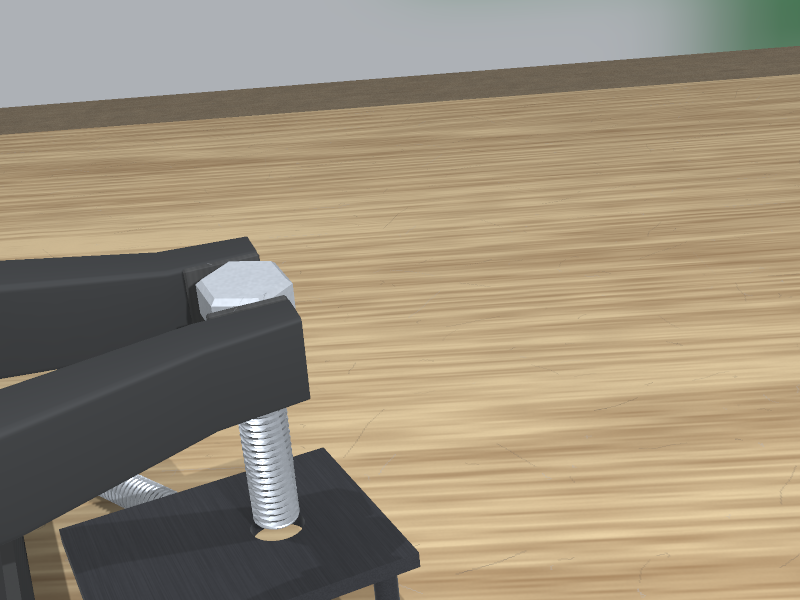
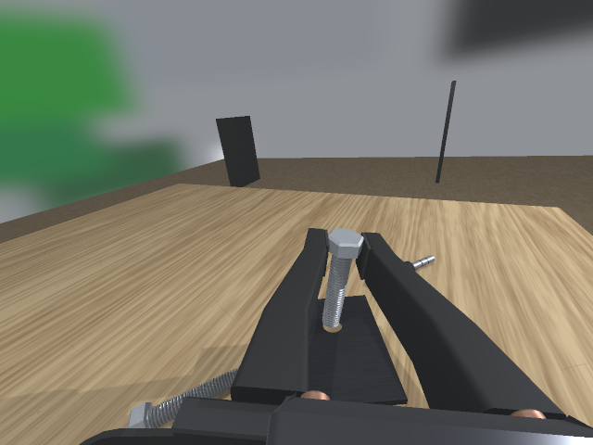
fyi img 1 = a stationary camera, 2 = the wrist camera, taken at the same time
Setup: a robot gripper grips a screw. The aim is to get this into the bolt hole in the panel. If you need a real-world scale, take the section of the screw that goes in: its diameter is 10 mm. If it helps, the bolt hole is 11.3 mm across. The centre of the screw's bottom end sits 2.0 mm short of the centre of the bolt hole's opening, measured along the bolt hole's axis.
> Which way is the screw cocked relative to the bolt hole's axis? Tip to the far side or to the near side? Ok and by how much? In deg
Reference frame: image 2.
far side, 1°
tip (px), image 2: x=330, y=321
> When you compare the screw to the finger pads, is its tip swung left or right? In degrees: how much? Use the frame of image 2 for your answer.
0°
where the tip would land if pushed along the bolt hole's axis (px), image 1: x=277, y=522
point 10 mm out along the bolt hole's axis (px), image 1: x=271, y=483
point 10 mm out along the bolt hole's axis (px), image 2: x=331, y=311
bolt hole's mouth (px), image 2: x=332, y=324
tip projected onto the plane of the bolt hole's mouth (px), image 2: x=330, y=323
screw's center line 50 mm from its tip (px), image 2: x=343, y=247
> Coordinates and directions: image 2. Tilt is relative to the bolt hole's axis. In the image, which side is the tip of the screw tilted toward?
Left
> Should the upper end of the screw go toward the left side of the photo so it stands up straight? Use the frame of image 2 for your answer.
Yes
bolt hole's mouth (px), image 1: x=277, y=525
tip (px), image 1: x=276, y=514
